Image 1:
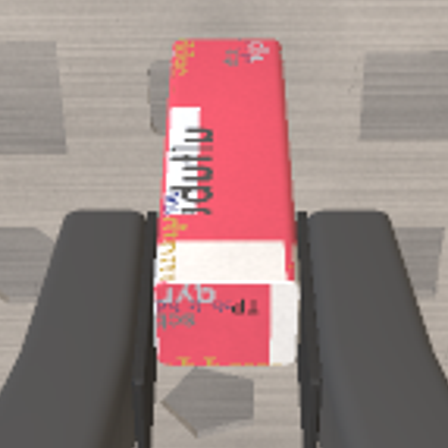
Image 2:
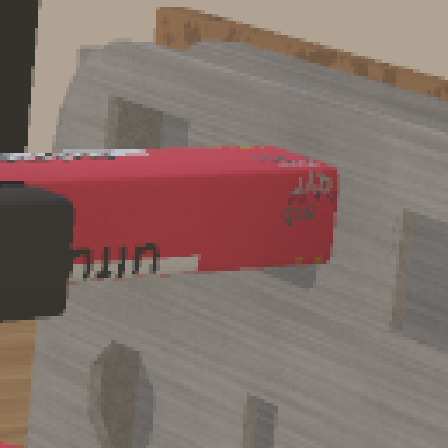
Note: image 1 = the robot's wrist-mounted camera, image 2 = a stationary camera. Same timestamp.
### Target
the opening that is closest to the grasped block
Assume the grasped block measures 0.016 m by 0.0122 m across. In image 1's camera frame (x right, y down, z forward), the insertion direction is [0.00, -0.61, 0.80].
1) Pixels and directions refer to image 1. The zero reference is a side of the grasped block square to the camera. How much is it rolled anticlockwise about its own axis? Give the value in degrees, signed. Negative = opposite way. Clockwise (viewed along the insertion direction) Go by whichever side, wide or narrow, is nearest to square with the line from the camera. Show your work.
Across its tip, its midline runs from [173, 76] to [281, 76]
Square to the camera, that would run from [173, 76] to [281, 76]
So it's rolled about 0°
Final answer: 0
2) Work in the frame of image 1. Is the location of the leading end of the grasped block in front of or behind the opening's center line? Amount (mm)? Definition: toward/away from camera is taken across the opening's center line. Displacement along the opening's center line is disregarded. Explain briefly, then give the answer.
Image 1: tip at [227, 76], opening at [204, 98]
Image 2: tip at [297, 203], opening at [279, 227]
Let g be the gap along the axis, d the offset away from image 1's camera, and s the offset to the right in image 1
s ≈ 3.3 mm
In image 1 it looks -3.4 mm out along the axis: 0.49 g + 0.87 d - 0.02 s = -3.4
In image 2 it looks -2.4 mm out along the axis: 0.8 g + 0.17 d - 0.57 s = -2.4
Solving: g = 0.2 mm, d = -3.9 mm
Final answer: In front, 3.9 mm
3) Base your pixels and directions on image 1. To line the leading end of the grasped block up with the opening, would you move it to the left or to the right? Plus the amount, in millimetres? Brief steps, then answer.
Tip at [227, 76], opening at [204, 98]
Gap along the axis ≈ 0.1 mm
Pushed straight in, it lands at [227, 75]
Its miss has a component of 21.8 px to the right
Scale that way ≈ 6.69 px/mm
Offset = 21.8 / 6.69 = 3.3 mm
Final answer: Left, 3.3 mm
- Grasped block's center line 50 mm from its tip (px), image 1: [227, 284]
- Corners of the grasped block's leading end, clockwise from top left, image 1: [171, 38], [282, 38], [279, 112], [174, 112]
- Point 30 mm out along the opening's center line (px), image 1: [201, 212]
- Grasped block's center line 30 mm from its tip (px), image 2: [89, 214]
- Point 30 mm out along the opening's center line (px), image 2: [72, 240]
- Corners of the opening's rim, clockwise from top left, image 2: [245, 163], [324, 190], [314, 292], [235, 262]
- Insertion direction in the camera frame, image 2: [0.72, 0.00, 0.70]
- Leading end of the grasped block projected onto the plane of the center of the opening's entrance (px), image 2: [298, 203]
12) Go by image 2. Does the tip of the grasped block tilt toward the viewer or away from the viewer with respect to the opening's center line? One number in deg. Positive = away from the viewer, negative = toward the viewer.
0
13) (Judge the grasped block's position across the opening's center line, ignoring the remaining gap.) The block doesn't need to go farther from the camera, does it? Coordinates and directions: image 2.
Yes, it does.
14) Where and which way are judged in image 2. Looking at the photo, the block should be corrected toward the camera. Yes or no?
No
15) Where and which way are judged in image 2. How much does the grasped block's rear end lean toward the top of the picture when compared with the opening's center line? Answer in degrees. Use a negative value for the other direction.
0
